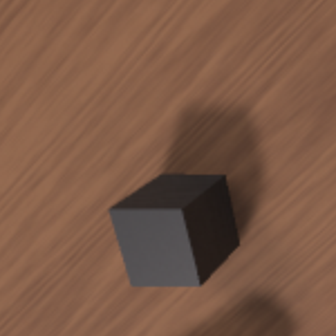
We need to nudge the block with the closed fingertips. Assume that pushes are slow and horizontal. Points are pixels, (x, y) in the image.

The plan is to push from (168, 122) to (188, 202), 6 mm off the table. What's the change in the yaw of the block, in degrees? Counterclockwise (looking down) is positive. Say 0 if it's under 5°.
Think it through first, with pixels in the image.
In the image, it goes mostly down.
The center of mass is at (180, 228). Projected to the push's height, it's at (192, 218).
The push's line passes through the center of mass.
Pushing down, through the center of mass, slides it with almost no turn.
Answer: 0
